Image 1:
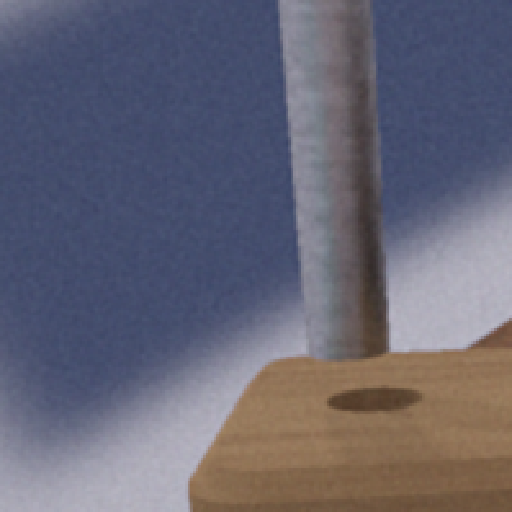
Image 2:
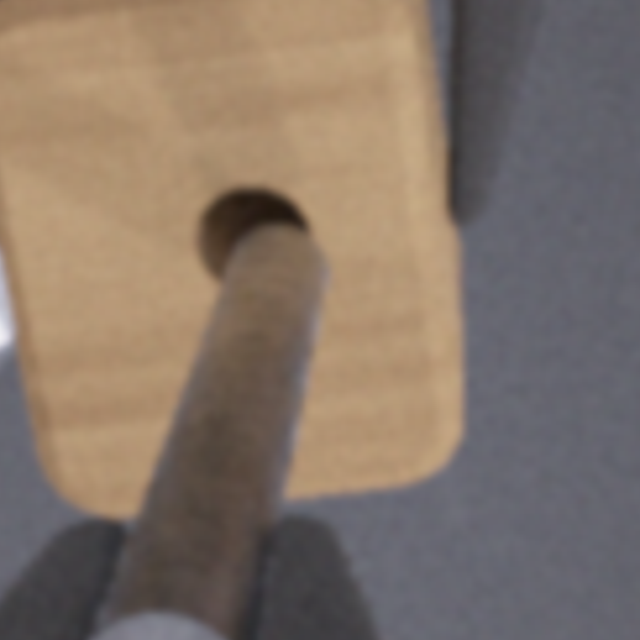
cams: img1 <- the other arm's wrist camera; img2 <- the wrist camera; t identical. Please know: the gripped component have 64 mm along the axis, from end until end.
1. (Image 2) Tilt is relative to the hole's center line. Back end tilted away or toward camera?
toward
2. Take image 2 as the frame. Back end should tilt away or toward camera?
away
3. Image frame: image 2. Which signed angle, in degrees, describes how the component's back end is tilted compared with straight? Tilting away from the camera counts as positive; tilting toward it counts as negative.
-2.5°
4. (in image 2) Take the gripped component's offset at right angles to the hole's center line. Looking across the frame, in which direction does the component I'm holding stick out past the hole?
To the right.
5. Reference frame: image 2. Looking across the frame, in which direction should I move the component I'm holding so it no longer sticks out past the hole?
To the left.
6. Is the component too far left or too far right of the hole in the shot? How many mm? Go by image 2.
Right, 2.5 mm
